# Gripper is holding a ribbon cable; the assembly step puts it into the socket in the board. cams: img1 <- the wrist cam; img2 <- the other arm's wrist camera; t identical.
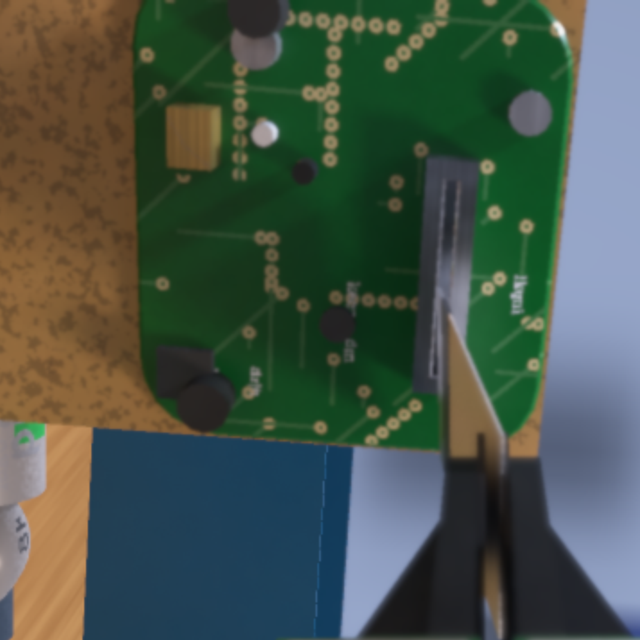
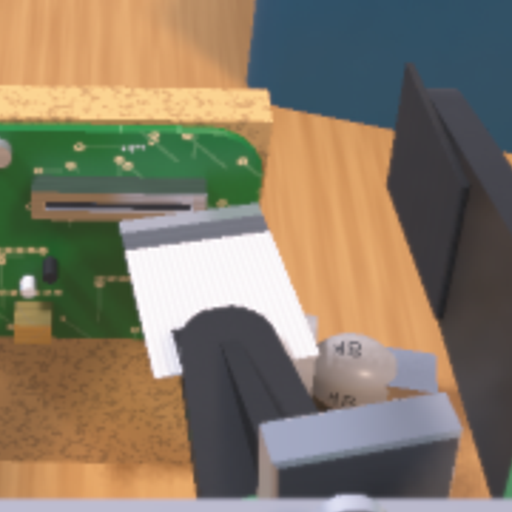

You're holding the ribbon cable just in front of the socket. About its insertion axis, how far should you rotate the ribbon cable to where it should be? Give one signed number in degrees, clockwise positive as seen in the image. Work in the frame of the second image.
+5°

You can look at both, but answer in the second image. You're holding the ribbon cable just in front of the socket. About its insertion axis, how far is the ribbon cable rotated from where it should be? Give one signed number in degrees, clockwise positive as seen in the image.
-5°

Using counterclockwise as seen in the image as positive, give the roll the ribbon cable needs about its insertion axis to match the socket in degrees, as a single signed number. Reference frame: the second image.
-5

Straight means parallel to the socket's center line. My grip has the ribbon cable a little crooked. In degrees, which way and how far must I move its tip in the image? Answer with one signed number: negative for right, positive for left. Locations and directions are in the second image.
-7°

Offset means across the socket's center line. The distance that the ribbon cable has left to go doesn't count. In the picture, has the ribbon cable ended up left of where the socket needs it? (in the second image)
No

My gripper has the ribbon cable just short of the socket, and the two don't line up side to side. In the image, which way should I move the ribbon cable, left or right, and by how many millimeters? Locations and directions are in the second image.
Left, 14 mm

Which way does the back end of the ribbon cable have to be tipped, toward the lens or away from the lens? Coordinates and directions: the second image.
Away from the lens

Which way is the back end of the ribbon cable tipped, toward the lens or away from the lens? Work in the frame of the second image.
Toward the lens
